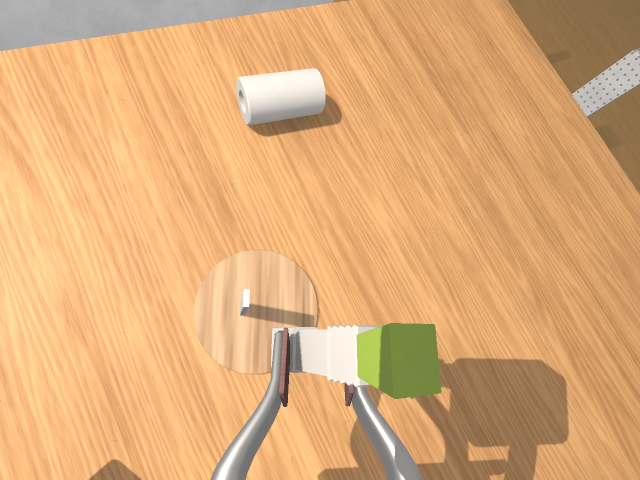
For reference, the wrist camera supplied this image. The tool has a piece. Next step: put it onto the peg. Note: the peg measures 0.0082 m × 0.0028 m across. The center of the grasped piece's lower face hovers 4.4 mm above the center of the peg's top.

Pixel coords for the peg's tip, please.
x=246, y=298
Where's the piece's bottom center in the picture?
x=283, y=347
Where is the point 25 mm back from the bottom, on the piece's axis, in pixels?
x=309, y=349
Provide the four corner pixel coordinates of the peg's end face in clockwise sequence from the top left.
x=243, y=289, x=249, y=289, x=249, y=307, x=243, y=306
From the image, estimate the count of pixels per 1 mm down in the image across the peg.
2.2
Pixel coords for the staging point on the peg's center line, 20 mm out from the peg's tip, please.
x=248, y=292
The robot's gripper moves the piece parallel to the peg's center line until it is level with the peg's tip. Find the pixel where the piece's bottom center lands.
x=281, y=347
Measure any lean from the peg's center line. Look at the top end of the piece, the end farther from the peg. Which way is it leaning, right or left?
Right
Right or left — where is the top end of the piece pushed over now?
It is pushed over to the right.
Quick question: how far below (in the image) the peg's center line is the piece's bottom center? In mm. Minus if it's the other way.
22.0
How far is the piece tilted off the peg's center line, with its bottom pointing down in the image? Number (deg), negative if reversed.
-1
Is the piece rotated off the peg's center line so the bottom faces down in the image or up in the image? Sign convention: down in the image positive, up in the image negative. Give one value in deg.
-1
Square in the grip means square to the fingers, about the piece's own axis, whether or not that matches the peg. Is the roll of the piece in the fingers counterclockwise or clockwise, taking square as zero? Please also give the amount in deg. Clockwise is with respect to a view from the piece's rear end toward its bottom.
0 deg
